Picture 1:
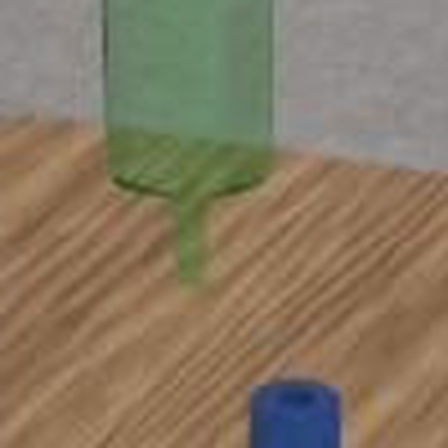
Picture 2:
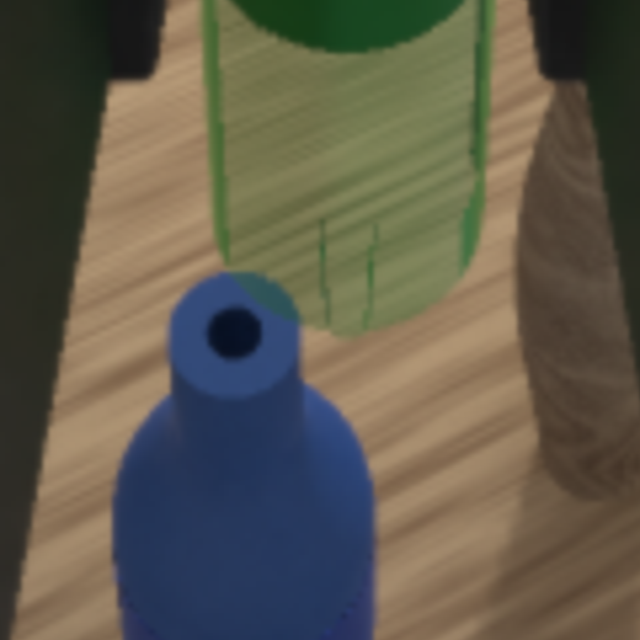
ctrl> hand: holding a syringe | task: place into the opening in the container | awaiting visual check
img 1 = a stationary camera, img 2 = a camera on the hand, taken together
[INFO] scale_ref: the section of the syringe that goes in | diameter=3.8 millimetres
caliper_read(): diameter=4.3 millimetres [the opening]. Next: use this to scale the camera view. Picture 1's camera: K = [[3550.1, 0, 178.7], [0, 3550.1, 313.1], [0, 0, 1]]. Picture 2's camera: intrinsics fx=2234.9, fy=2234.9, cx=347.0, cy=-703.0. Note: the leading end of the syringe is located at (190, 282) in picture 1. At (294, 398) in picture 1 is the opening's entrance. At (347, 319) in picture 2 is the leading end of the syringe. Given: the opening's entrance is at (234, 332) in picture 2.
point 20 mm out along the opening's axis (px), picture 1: (294, 232)
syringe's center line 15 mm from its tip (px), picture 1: (189, 154)
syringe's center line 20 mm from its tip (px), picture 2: (347, 145)
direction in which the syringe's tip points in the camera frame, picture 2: [0.00, 0.83, 0.56]
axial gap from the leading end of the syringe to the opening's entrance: 14.1 mm
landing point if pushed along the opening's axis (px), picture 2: (347, 427)
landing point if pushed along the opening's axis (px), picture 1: (192, 398)

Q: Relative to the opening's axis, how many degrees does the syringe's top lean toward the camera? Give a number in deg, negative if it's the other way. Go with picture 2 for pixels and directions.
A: 0.0

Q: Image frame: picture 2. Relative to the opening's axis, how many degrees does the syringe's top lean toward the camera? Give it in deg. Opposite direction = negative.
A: 0.0

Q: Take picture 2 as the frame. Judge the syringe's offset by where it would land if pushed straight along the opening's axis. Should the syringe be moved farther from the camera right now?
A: Yes

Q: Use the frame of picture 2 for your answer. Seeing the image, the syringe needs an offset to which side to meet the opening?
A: The left
